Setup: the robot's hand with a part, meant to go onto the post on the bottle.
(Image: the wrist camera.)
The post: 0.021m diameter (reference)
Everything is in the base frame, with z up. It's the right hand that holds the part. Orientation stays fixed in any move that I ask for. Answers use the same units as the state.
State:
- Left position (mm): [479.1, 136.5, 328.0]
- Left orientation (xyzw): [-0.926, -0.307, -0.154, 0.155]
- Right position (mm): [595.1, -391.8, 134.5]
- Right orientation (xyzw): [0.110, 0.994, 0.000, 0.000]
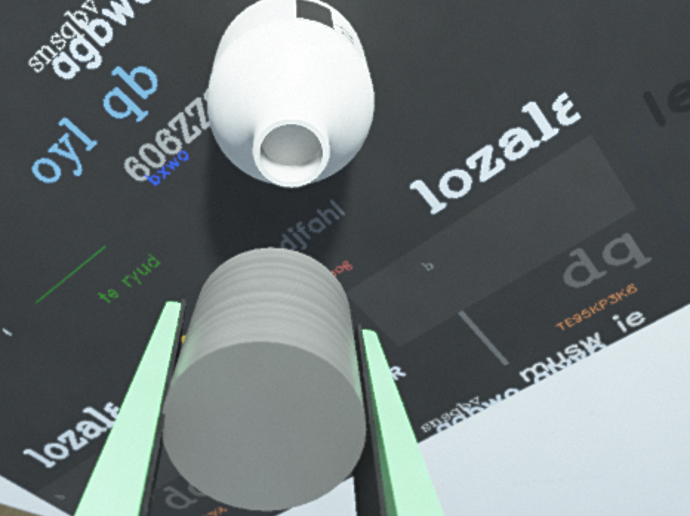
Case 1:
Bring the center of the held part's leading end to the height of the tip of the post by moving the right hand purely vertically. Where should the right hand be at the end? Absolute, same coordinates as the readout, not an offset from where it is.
[595.1, -391.8, 49.5]
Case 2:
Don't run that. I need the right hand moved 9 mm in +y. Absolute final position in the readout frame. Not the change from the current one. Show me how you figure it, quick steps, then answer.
Now at [595.1, -391.8, 134.5]
Move by [0.0, 9.0, 0.0]
x: 595.1 + 0.0 = 595.1
y: -391.8 + 9.0 = -382.8
z: 134.5 + 0.0 = 134.5
=> [595.1, -382.8, 134.5]
